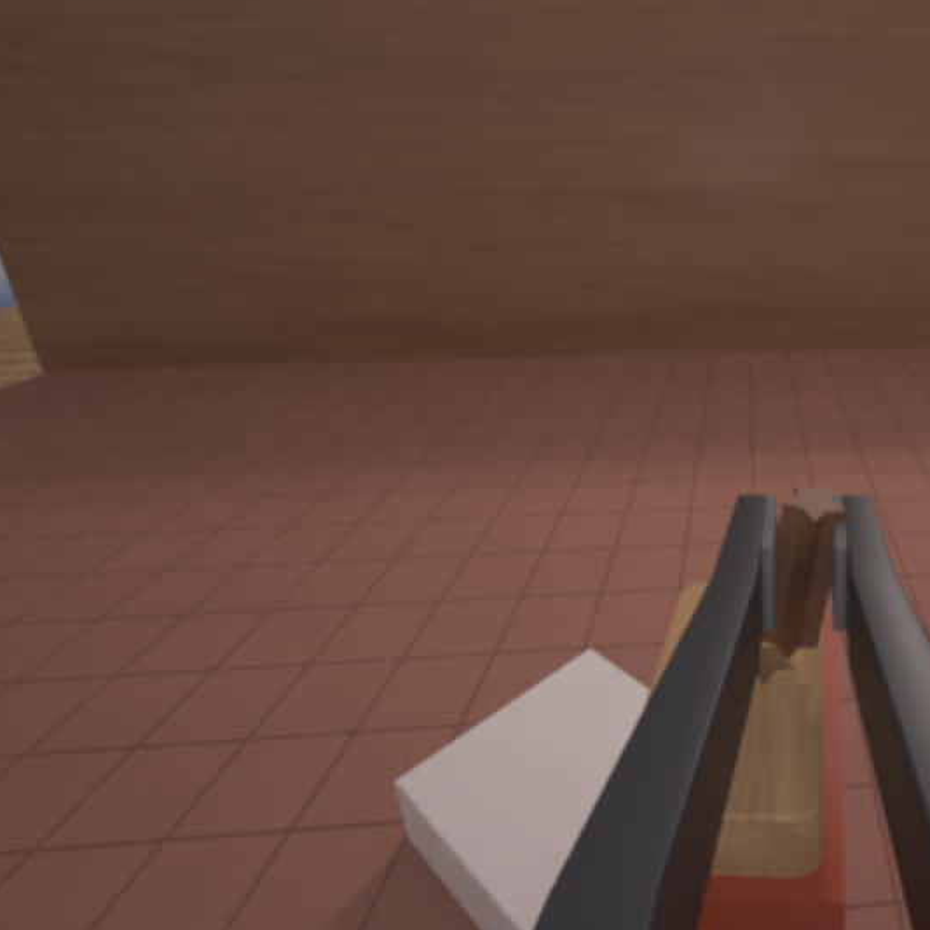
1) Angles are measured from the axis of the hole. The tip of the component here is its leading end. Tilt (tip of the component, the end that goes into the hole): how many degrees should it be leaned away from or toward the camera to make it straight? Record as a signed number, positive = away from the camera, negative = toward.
-6°

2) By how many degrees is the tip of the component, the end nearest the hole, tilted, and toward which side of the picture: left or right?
9° to the left

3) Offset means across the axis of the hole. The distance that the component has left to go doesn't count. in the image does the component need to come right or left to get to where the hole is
left
